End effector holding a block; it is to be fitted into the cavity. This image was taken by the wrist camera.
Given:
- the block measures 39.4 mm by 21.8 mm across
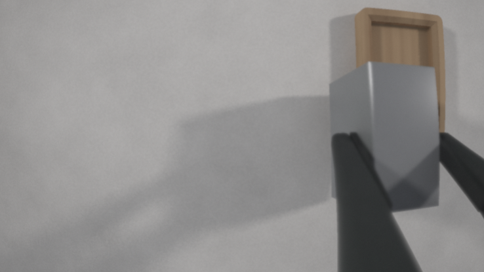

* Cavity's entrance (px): (407, 79)
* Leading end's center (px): (358, 139)
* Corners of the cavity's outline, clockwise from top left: (372, 19), (433, 25), (435, 136), (374, 138)
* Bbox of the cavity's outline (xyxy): [372, 19, 435, 138]
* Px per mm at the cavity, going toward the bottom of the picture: 2.6
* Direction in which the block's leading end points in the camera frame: [-0.15, 0.06, 0.99]
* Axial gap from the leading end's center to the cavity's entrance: 4 mm
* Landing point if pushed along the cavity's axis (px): (355, 138)

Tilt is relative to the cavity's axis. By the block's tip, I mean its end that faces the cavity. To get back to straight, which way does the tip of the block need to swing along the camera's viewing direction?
Away from the camera

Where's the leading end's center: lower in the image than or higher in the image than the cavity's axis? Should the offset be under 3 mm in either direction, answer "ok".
Lower

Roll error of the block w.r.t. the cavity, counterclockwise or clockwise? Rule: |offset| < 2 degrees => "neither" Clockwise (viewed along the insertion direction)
neither

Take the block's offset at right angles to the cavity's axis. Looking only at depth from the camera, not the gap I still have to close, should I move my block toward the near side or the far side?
Toward the far side.

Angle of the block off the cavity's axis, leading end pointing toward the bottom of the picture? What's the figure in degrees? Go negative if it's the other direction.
9

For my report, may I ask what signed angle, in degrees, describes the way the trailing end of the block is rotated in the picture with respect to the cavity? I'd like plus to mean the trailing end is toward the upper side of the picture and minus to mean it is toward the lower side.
+9°
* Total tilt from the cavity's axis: 10 degrees
